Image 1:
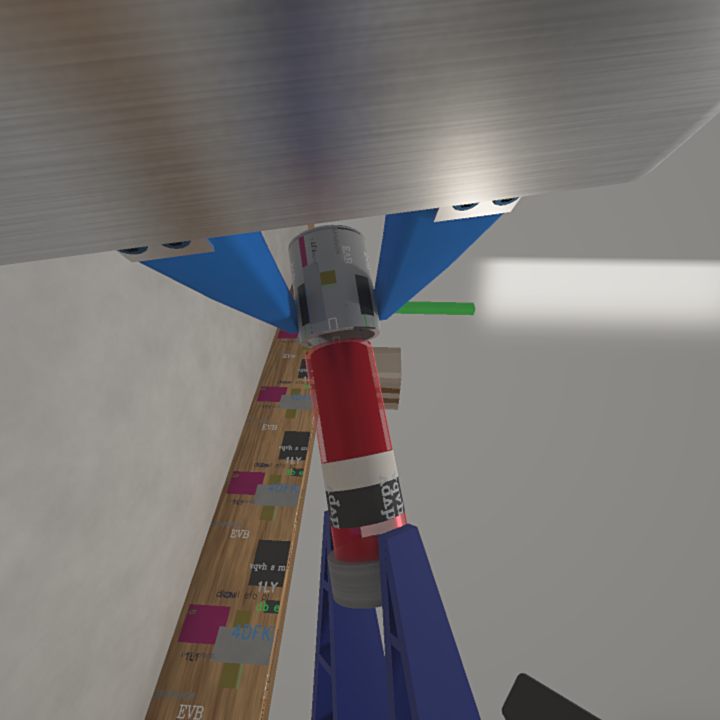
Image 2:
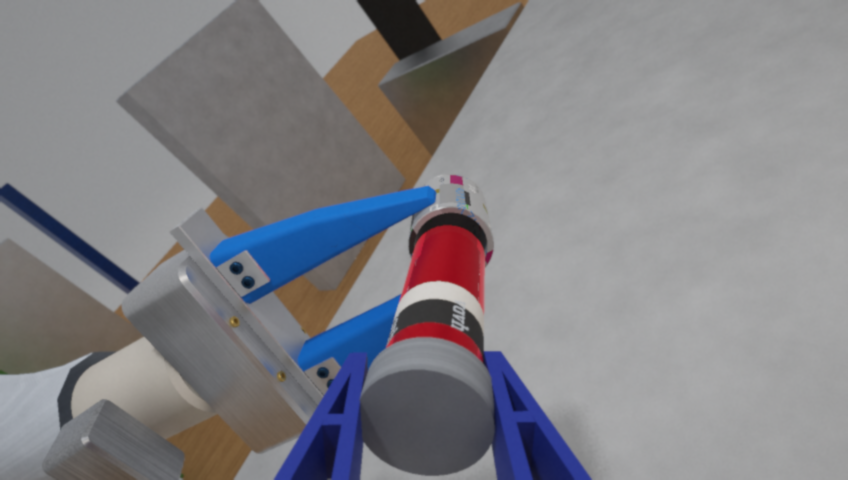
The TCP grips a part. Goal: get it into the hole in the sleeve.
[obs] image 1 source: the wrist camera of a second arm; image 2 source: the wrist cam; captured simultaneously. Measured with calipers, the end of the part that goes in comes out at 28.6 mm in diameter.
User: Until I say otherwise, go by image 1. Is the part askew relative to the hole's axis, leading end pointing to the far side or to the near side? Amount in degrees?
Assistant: Far side, 4.4°

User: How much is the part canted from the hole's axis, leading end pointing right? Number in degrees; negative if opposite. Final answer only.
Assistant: -1.5

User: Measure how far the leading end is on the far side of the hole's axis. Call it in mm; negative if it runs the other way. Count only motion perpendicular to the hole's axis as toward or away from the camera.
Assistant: -2.0

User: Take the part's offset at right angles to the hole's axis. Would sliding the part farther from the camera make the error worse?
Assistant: No
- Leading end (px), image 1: (338, 348)
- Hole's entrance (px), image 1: (341, 339)
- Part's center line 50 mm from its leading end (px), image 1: (359, 470)
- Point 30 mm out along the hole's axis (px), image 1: (351, 408)
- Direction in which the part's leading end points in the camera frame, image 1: [-0.18, -0.96, 0.23]
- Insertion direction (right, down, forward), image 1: [-0.15, -0.98, 0.15]
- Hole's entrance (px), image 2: (450, 246)
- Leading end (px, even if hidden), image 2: (449, 256)
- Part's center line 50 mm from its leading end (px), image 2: (438, 329)
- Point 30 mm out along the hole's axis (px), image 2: (452, 282)
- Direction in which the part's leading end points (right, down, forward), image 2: [0.11, -0.41, 0.91]
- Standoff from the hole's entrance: 4.3 mm
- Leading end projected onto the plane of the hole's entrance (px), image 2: (449, 252)
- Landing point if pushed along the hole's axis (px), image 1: (336, 338)

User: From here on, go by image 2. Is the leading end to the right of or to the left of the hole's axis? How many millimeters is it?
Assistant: Left, 0.9 mm
